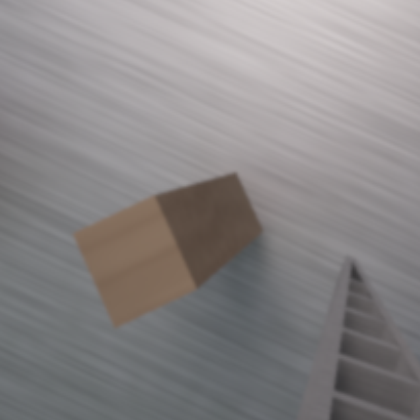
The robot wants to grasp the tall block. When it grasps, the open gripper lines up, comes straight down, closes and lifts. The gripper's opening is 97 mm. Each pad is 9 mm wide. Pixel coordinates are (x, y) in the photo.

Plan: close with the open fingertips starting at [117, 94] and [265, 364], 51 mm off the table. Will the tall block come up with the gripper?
Yes.
